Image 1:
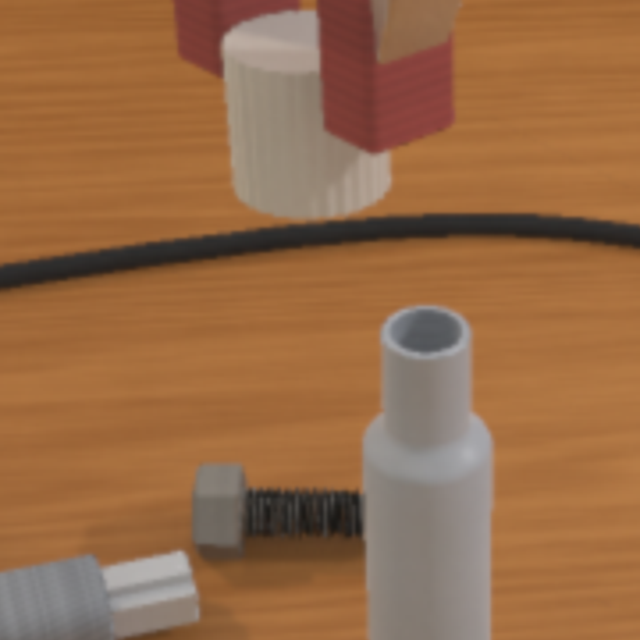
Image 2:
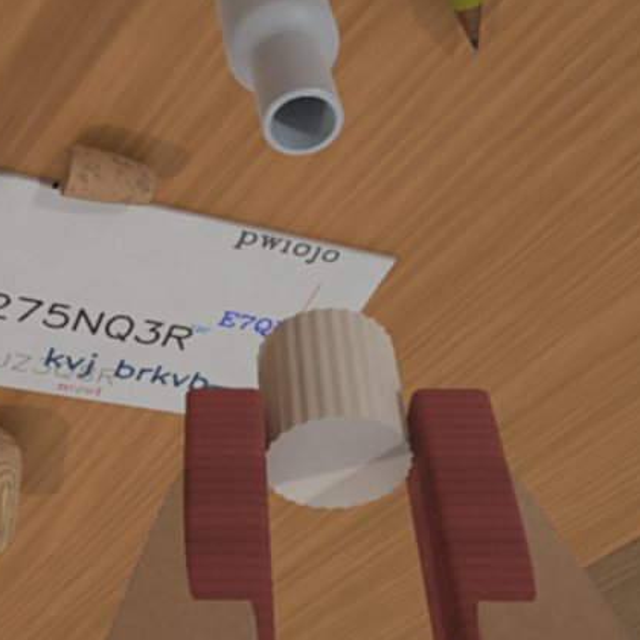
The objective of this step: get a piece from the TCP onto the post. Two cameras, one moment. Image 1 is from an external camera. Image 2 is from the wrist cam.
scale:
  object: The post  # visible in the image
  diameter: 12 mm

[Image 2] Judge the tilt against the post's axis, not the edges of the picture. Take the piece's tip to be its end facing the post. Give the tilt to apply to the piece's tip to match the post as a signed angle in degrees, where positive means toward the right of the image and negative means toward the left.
-5°

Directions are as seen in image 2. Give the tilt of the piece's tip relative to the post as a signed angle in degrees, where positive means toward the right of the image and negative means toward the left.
+5°

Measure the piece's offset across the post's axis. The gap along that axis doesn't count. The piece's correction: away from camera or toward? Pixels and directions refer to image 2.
Toward the camera.

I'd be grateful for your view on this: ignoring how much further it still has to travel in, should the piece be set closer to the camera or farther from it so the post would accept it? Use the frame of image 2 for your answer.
closer

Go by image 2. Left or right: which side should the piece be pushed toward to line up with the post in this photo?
right

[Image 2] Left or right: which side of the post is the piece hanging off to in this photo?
left

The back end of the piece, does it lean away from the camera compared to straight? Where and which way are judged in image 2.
No

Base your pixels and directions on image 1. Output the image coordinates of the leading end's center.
[312, 183]

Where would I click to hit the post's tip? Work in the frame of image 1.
[426, 331]

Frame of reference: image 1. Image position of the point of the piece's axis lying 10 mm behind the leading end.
[307, 108]

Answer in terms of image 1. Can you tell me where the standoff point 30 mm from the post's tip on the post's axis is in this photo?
[423, 140]

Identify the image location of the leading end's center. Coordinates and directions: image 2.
[324, 356]

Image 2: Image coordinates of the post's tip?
[303, 123]

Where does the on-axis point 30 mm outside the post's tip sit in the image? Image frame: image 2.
[341, 267]

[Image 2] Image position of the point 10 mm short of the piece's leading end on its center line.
[331, 412]

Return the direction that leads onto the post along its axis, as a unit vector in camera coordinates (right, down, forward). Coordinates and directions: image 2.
[-0.10, -0.72, 0.68]

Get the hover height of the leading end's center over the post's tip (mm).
30.2

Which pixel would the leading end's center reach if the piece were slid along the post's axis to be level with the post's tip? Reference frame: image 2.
[290, 211]

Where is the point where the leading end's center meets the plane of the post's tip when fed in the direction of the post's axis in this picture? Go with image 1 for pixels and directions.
[322, 379]
